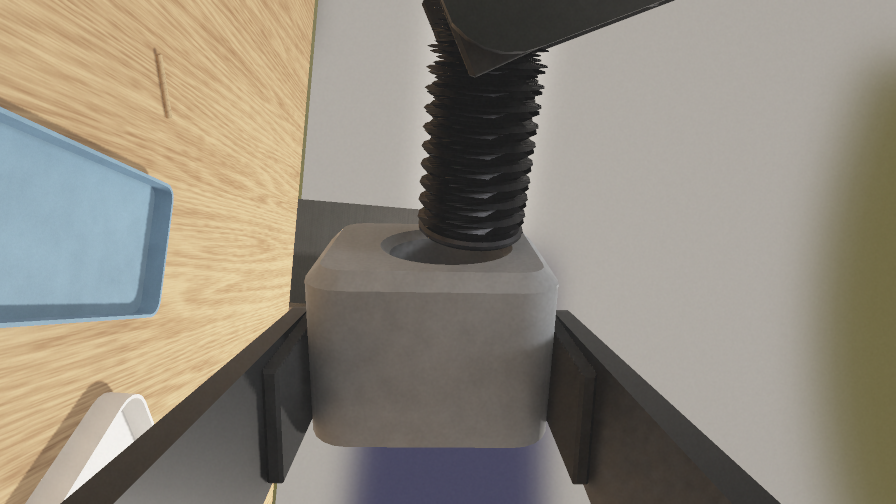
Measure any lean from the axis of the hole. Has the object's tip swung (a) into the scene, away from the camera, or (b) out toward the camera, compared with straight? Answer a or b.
a

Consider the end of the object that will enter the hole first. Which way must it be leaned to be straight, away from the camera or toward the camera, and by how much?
Toward the camera, 9°

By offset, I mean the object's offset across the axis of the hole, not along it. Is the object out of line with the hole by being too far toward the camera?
No

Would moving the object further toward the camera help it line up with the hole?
Yes

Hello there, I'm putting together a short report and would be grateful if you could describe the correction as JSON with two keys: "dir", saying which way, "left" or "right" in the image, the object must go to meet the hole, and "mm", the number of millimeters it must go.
{"dir": "left", "mm": 4.1}

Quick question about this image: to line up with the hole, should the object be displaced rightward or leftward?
It should be displaced leftward.

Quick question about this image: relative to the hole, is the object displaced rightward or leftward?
It's displaced rightward.

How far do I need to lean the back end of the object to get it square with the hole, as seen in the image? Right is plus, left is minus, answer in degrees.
-3°

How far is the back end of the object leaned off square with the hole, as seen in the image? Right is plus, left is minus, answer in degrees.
3°

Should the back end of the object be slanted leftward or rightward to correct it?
It should be slanted leftward.
